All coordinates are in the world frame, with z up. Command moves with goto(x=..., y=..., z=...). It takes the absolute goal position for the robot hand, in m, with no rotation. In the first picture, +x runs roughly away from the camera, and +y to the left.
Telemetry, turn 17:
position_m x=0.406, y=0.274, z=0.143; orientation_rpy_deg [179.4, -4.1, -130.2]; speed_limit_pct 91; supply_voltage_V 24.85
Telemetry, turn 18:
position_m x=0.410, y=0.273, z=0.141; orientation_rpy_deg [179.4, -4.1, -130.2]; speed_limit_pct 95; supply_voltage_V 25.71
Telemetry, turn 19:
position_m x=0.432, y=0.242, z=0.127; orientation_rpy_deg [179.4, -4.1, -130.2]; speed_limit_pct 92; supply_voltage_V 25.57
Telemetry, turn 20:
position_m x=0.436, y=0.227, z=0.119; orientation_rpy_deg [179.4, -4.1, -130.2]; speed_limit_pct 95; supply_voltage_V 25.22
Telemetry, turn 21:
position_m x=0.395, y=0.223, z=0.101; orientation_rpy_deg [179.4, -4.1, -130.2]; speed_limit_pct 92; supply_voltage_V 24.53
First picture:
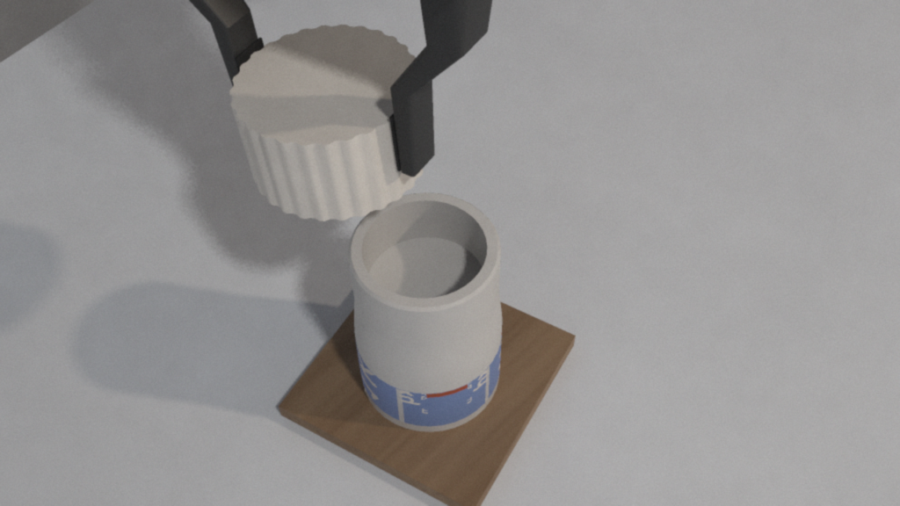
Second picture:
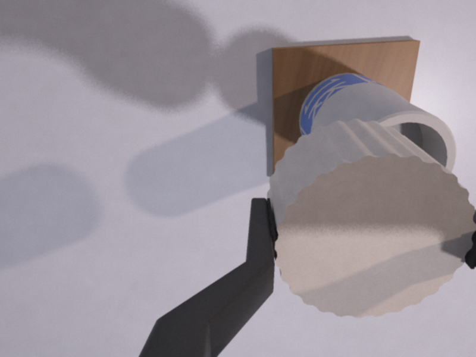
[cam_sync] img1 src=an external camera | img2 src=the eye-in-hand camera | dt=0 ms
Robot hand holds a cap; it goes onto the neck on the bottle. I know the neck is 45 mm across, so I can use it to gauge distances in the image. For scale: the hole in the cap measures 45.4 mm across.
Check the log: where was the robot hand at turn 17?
x=0.406, y=0.274, z=0.143
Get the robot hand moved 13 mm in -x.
goto(x=0.382, y=0.223, z=0.101)
